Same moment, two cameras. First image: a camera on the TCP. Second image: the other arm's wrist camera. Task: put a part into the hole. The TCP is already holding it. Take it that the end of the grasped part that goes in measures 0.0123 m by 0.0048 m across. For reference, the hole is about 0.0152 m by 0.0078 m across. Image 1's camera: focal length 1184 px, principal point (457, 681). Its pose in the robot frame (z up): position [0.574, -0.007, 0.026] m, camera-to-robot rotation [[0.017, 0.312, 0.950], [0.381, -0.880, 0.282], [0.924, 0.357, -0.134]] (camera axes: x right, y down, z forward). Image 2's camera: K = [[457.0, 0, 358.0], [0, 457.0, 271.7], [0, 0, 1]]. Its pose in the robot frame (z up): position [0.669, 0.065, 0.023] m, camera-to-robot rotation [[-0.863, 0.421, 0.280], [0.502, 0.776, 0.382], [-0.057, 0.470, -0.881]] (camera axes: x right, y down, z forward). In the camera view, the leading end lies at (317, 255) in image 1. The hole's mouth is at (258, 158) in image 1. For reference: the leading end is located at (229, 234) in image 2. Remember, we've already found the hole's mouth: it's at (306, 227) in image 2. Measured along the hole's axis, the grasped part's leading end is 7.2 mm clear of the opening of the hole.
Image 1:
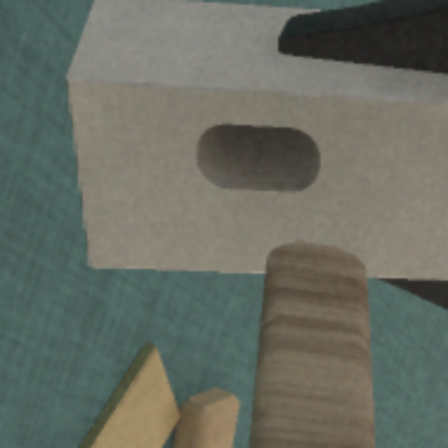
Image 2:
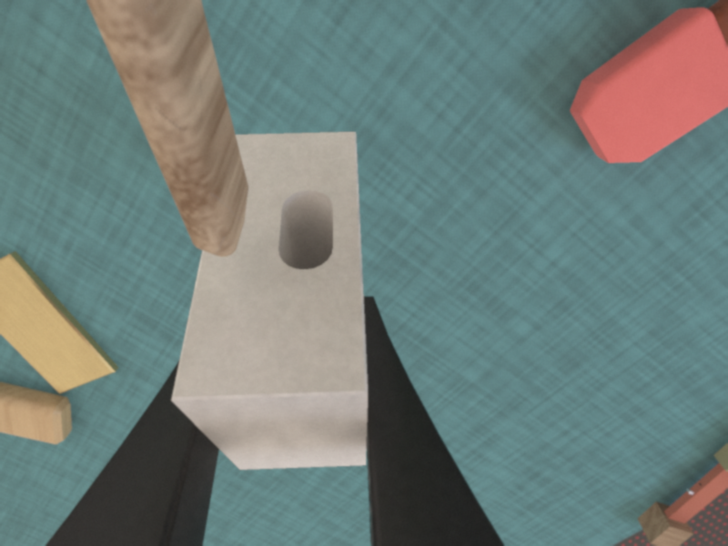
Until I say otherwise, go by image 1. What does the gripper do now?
Tilt the part's back end 2° right, pivoting on its leading end. Twist it 5° counterclockwise, as seen from its back end. Move the part 0.66 cm left and 0.90 cm to the near side. Then push it straight in.
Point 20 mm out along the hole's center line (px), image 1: (258, 225)
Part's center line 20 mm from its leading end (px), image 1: (315, 330)
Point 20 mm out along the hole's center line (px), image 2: (288, 109)
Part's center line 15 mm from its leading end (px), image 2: (194, 132)
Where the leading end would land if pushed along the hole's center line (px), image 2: (241, 267)
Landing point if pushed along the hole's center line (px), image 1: (315, 231)
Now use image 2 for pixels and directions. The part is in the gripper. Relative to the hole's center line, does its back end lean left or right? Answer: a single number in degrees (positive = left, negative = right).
-1
